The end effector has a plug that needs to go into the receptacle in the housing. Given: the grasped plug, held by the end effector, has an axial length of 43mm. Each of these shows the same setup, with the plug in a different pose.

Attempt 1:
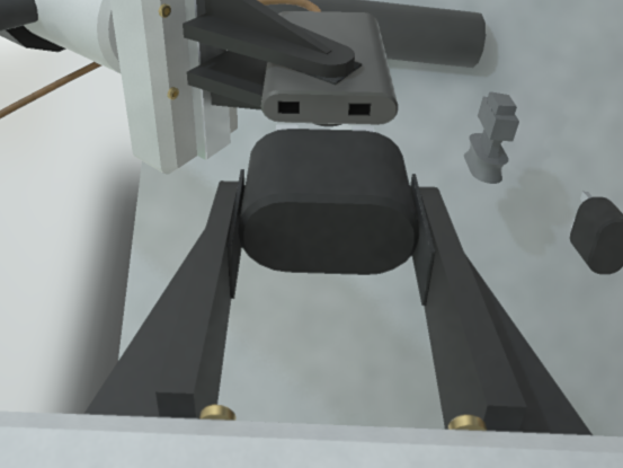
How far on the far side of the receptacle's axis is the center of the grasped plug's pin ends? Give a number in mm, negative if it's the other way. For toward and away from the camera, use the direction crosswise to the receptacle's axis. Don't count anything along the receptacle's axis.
0.0
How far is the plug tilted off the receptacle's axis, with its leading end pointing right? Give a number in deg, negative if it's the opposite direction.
0.0
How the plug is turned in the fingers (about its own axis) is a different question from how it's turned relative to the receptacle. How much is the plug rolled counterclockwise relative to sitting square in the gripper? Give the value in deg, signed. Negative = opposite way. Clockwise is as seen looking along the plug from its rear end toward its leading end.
0.0
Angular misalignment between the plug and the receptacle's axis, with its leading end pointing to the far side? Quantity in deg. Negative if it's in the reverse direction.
0.0
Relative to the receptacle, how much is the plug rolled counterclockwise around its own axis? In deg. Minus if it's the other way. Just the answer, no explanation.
0.0
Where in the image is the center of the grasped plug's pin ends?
(324, 130)
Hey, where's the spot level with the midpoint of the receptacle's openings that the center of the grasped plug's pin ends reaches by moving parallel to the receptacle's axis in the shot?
(324, 108)
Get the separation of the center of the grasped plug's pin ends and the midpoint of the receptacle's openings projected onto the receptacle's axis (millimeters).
11.9

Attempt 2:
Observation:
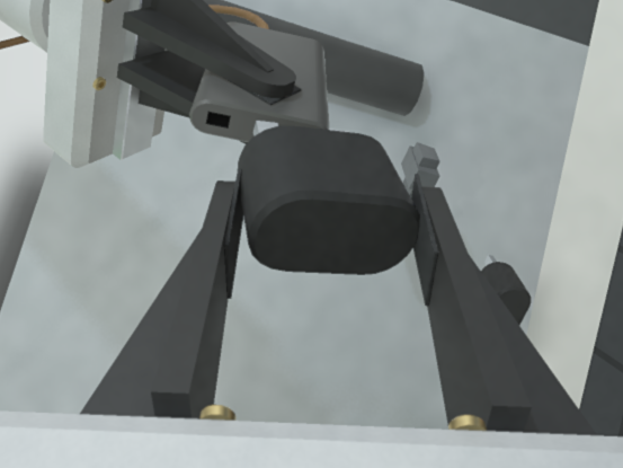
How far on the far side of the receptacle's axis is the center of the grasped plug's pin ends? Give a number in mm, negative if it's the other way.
-2.1
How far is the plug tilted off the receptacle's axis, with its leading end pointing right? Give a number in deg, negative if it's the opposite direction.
-11.8
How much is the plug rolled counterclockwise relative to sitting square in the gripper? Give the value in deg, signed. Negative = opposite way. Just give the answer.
-13.9
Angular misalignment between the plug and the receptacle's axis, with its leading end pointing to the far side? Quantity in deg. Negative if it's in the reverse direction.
-2.0
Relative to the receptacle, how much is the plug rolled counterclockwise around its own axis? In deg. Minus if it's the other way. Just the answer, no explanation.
-1.3
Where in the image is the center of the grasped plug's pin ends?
(301, 130)
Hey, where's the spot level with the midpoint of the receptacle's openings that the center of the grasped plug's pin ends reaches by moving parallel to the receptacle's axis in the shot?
(301, 125)
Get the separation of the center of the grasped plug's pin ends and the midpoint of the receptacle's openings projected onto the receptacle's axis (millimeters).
3.0

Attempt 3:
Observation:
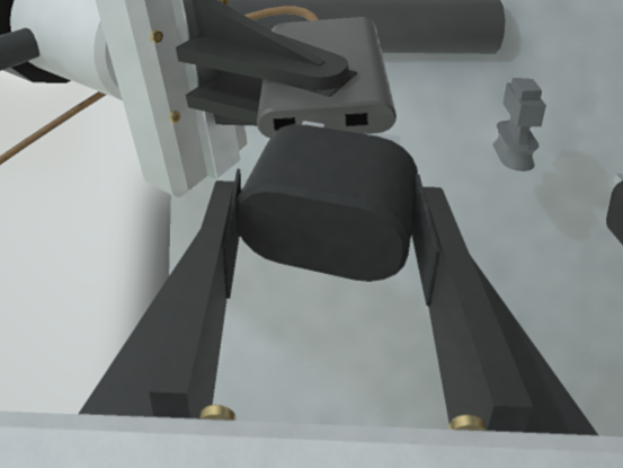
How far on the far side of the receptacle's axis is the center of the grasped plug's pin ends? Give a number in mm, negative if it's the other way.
-0.8
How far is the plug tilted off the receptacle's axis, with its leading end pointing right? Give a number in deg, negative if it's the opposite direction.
+13.4
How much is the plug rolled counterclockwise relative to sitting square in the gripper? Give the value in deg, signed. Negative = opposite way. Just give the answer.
-0.1
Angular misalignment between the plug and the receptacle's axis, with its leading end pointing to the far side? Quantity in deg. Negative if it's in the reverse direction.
+2.1
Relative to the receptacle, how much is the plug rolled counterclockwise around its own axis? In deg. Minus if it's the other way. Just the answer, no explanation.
-6.1
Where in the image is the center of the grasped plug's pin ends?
(350, 133)
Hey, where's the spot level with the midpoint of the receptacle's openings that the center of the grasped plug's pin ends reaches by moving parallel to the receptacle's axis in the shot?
(349, 118)
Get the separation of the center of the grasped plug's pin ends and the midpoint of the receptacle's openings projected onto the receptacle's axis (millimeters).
7.9

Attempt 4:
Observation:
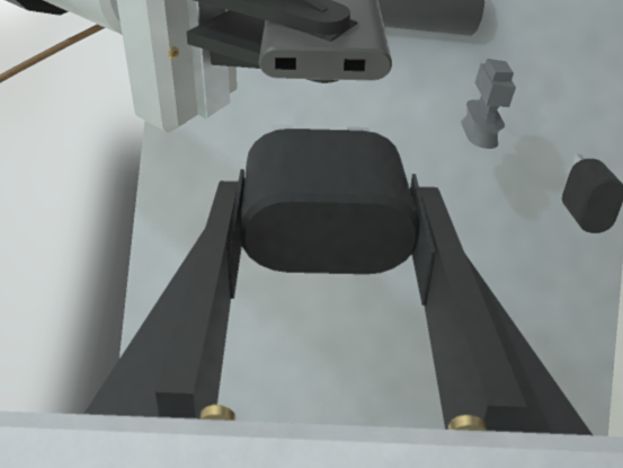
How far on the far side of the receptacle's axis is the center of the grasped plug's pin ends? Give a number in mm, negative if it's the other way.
+8.7
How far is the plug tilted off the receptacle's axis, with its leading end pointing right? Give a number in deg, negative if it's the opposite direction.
-2.6
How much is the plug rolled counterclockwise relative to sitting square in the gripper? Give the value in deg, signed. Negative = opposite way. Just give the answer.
-1.8
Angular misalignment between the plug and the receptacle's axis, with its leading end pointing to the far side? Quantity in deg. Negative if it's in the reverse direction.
+3.0
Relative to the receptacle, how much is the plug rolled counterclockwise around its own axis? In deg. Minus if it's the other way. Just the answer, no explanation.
-1.9
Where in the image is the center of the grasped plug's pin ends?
(319, 130)
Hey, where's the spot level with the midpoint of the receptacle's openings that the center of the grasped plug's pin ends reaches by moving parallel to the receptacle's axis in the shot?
(319, 87)
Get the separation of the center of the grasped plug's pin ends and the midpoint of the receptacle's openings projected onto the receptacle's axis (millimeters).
23.3

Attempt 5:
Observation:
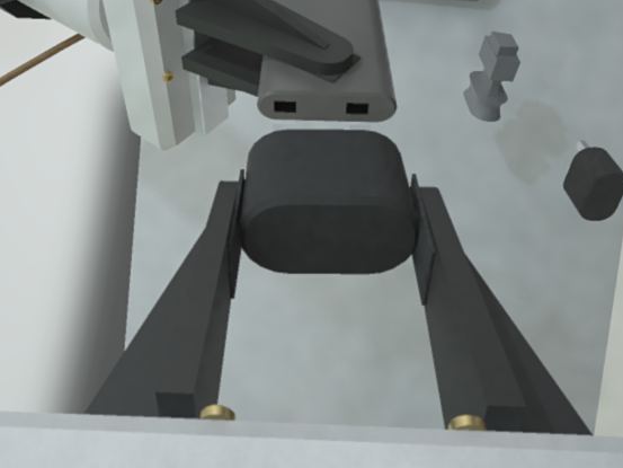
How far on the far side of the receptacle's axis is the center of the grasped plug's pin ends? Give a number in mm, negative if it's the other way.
0.0
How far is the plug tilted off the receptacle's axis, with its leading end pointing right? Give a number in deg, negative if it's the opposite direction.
-2.1
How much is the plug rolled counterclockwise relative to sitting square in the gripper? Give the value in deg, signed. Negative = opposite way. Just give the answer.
+0.1
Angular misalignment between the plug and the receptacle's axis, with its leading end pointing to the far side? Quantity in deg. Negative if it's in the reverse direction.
+7.5
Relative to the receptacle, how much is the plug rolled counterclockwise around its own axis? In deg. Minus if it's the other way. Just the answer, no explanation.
0.0
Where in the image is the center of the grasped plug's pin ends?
(321, 128)
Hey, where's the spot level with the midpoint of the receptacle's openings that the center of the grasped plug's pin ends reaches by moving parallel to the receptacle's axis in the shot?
(321, 107)
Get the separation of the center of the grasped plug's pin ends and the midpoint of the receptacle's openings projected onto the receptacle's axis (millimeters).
9.4

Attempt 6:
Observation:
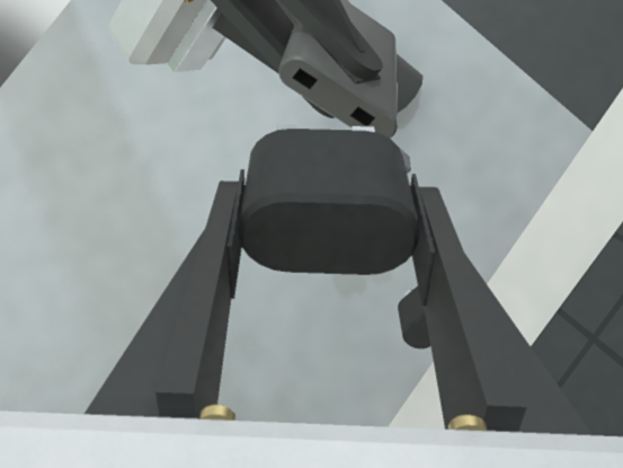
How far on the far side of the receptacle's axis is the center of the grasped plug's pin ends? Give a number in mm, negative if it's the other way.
+3.0
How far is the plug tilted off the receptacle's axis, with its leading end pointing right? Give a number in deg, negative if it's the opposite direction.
-6.9
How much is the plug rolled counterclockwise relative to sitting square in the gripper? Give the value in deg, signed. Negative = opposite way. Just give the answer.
0.0
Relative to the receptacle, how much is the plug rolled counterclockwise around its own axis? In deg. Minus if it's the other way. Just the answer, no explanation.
+32.7
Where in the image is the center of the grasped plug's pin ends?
(324, 130)
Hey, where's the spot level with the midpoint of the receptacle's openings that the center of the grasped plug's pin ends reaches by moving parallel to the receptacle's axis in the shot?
(329, 105)
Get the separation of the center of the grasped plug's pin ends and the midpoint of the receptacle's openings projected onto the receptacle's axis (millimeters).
13.9

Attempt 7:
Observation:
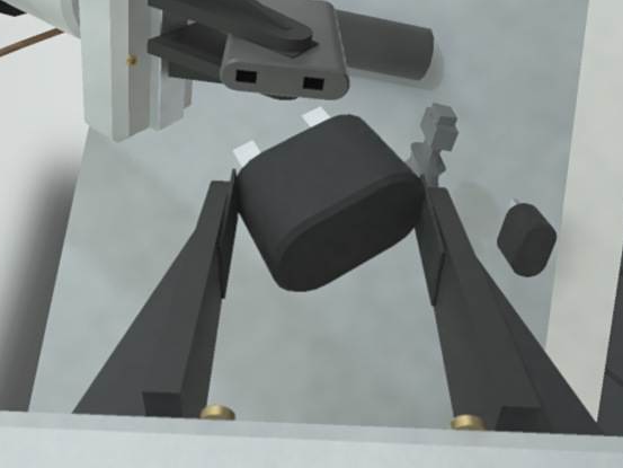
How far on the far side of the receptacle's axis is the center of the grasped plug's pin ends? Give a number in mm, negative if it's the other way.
+3.1
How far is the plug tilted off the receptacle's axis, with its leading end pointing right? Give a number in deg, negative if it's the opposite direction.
-24.6
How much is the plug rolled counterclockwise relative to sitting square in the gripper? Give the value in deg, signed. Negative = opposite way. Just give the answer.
+14.6
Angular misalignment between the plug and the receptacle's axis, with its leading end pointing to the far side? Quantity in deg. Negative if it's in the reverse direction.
-3.1
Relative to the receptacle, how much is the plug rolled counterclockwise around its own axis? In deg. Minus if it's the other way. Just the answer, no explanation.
+21.9
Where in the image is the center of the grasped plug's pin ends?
(278, 131)
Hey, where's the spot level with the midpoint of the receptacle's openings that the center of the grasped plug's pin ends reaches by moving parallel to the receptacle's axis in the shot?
(279, 88)
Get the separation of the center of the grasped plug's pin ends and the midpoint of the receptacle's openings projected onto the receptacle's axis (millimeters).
25.7

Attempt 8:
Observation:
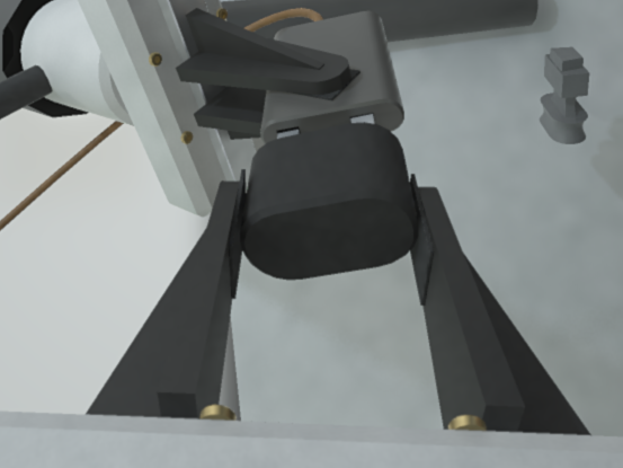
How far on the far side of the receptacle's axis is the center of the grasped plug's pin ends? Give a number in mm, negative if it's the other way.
0.0
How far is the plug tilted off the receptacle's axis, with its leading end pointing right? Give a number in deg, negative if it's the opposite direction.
+0.4
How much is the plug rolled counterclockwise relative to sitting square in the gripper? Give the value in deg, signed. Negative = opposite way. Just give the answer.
+16.6
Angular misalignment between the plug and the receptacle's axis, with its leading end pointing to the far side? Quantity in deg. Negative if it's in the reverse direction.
-0.8
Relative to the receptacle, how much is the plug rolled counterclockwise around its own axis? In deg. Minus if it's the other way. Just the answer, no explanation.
+2.1
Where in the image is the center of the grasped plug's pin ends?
(326, 128)
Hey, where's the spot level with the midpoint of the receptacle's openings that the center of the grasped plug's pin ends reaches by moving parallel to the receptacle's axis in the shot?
(326, 127)
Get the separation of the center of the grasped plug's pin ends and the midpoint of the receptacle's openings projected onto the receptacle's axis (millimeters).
0.3
